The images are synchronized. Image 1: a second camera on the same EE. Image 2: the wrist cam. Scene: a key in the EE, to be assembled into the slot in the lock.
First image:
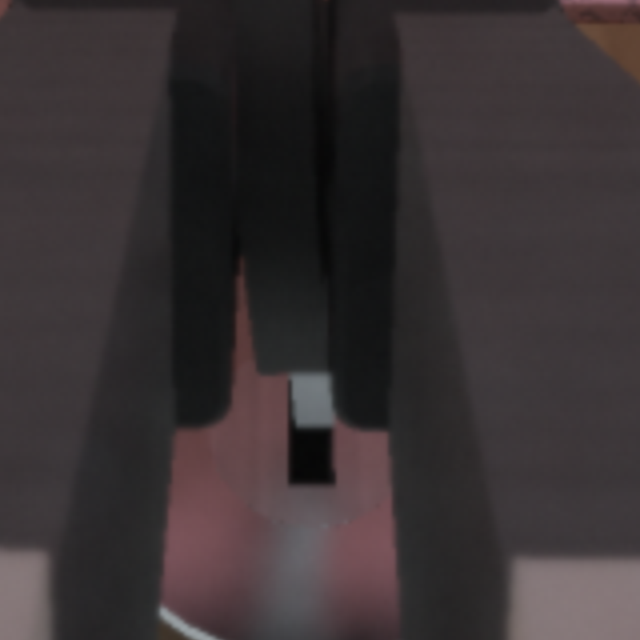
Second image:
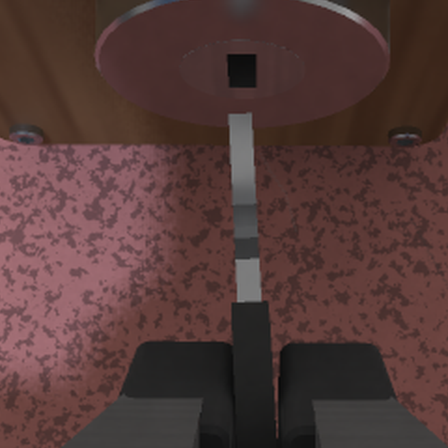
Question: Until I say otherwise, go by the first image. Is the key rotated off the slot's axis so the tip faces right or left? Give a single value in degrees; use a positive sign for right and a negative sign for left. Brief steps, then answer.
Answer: Tip at [314, 410]
30 mm back along its center line: [287, 106]
If it were straight, that would be at [326, 105]
The difference has a component of 38.5 px left
At about 21.33 px/mm, that's 38.5 / 21.33 = 1.8 mm
Its rear end leans asin(1.8 / 30) = 3° that way, so its tip points right
Final answer: 3

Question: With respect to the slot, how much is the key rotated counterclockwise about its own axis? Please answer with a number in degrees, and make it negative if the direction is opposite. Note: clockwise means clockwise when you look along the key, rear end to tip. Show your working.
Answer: Across its tip, its midline runs from [296, 410] to [333, 409]
Matched to the slot, that would run from [296, 410] to [333, 409]
So it's rolled about 0°
Final answer: 0

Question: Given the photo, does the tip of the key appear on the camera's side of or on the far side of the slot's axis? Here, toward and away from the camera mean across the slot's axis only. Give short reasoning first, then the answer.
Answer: The first image: tip at [314, 410], slot at [311, 431]
The second image: tip at [240, 117], slot at [242, 71]
Let g be the gap along the axis, d the offset away from the first image's camera, and s the offset to the right in the first image
s ≈ 0.2 mm
In the first image it looks 1.2 mm out along the axis: 0.45 g + 0.89 d = 1.2
In the second image it looks 4.3 mm out along the axis: 0.9 g + 0.44 d - 0.01 s = 4.3
Solving: g = 5.5 mm, d = -1.4 mm
Final answer: camera's side

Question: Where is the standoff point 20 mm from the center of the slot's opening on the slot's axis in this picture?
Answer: [317, 257]

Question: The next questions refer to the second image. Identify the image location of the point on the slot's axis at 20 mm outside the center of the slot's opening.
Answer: [239, 267]

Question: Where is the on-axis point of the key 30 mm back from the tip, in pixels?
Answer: [255, 425]

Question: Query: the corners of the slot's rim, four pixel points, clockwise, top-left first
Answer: [226, 53], [256, 53], [256, 87], [228, 87]

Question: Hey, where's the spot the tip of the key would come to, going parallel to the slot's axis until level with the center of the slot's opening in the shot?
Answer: [240, 64]

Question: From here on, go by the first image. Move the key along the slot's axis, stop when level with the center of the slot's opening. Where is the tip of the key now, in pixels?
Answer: [313, 452]

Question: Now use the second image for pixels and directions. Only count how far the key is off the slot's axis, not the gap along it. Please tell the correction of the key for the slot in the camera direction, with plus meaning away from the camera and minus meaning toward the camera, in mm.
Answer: +1.4 mm

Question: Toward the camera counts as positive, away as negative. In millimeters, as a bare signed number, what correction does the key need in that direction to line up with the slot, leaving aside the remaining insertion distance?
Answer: -1.4

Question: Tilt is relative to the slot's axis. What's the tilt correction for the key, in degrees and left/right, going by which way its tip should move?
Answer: 3° right
